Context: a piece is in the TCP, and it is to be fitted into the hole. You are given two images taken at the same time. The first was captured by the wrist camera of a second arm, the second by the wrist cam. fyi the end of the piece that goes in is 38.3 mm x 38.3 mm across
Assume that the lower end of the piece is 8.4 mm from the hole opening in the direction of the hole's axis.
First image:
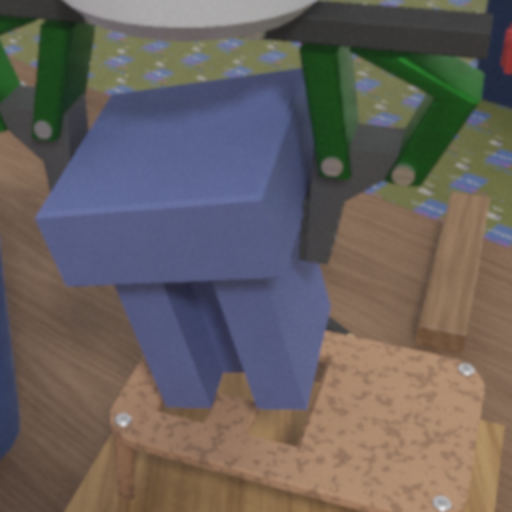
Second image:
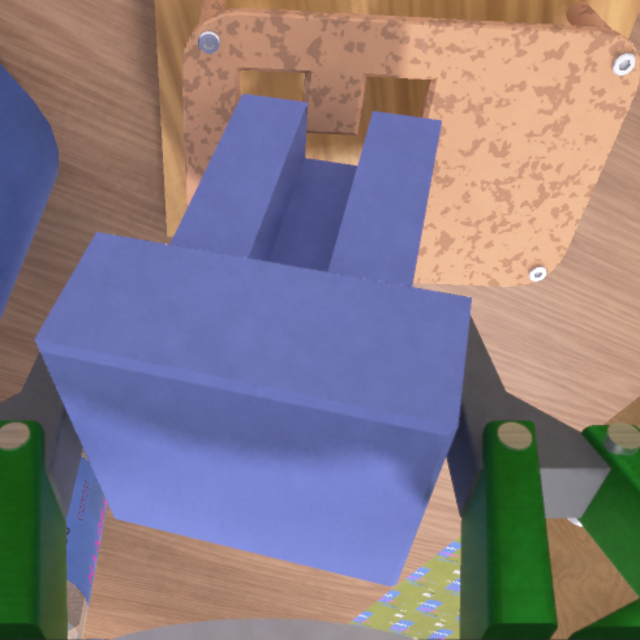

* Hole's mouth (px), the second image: [325, 163]
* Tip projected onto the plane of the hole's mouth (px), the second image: [331, 163]
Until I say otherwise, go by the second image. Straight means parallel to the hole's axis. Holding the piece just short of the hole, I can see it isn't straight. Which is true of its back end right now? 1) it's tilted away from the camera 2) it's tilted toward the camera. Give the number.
1
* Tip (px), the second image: [334, 184]
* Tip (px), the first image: [251, 358]
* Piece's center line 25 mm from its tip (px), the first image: [227, 289]
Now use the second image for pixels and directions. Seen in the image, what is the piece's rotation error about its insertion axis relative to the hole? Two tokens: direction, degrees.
anticlockwise 3
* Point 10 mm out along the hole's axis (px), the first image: [246, 352]
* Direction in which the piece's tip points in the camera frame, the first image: [0.32, 0.78, 0.53]
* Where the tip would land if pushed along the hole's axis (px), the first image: [250, 382]
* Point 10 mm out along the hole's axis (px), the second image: [328, 187]
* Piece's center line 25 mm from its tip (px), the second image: [309, 267]
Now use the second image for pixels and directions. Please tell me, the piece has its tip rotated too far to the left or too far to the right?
Too far to the right.
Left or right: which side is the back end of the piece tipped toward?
Left
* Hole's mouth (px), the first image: [245, 381]
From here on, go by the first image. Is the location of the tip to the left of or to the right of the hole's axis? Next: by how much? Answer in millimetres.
Right, 1.3 mm
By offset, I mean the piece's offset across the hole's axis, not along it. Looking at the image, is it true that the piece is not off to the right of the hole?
No
